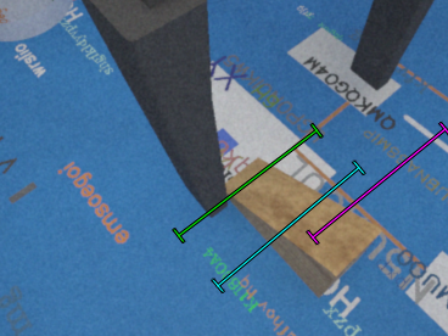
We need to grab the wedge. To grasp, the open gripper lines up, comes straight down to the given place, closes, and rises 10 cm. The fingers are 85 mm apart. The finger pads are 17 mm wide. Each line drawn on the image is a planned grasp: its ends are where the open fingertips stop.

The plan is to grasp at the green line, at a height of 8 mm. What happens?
It's held firmly, and lifts cleanly.
